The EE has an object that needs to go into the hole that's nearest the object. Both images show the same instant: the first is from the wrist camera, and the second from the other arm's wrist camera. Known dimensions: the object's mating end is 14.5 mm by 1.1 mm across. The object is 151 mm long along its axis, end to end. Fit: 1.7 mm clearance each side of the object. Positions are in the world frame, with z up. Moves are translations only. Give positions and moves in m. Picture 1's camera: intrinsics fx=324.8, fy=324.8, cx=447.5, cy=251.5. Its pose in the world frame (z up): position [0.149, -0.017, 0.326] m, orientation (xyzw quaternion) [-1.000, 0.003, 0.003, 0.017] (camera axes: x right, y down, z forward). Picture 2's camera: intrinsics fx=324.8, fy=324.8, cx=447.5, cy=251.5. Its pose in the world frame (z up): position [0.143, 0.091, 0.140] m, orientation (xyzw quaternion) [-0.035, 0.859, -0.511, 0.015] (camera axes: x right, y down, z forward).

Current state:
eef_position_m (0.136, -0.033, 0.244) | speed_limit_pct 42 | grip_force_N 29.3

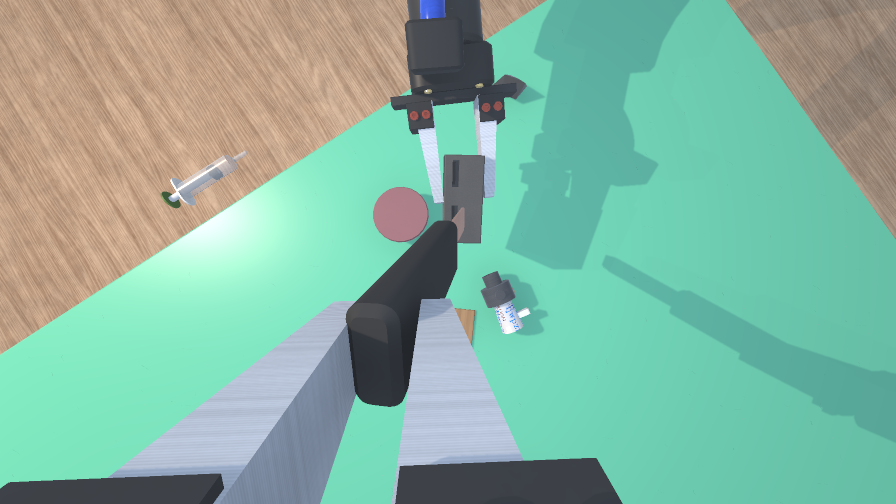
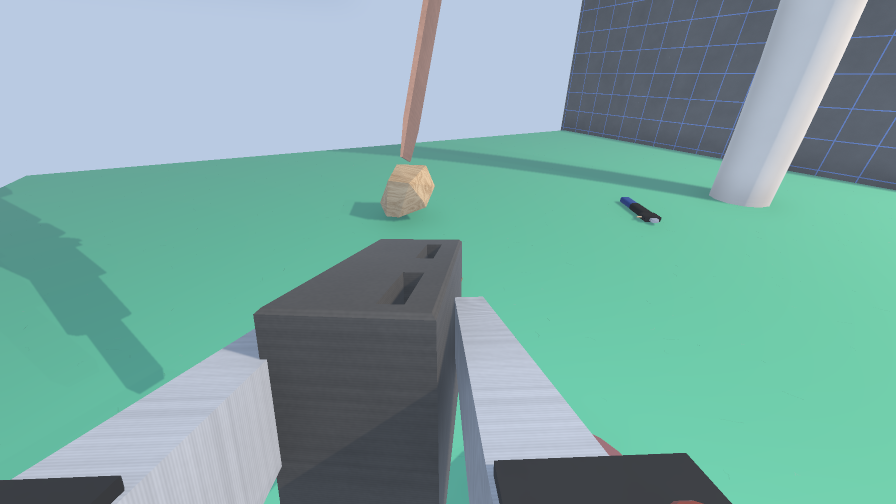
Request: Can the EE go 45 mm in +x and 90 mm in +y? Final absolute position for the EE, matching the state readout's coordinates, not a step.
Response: (0.181, 0.057, 0.244)
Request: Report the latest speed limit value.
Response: 42%
